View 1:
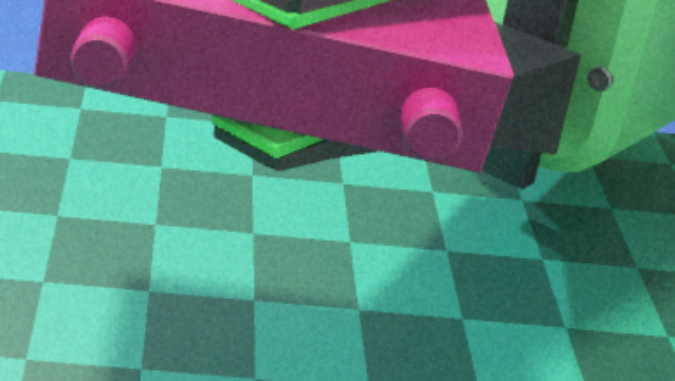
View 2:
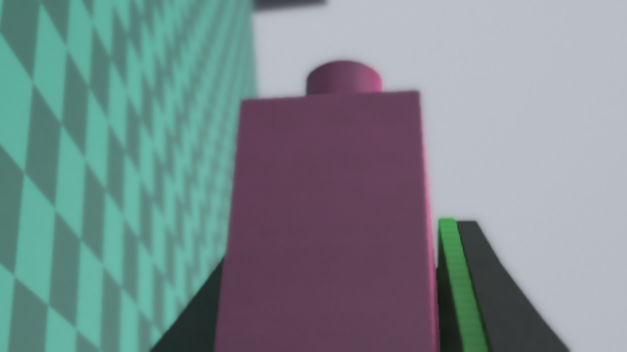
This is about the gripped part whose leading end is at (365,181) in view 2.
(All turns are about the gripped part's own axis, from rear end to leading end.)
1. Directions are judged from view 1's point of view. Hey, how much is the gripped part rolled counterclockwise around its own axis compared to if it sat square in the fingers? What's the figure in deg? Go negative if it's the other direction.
-6

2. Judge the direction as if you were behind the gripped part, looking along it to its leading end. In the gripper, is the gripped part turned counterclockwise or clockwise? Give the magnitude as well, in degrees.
6° counterclockwise

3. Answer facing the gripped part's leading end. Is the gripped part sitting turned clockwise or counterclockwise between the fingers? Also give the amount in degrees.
6° clockwise
